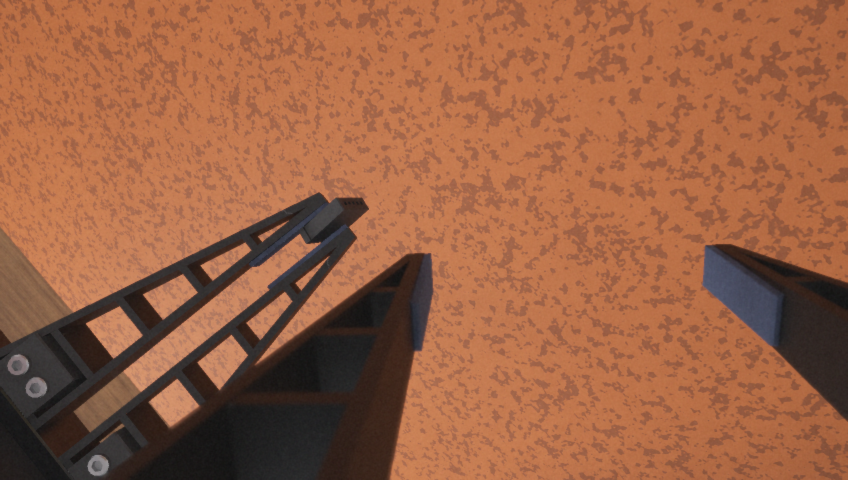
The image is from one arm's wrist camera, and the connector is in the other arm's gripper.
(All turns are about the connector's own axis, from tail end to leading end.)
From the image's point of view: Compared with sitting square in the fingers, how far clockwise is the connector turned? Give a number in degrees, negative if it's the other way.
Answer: 13.7
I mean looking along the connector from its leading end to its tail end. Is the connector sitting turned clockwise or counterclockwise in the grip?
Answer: Clockwise
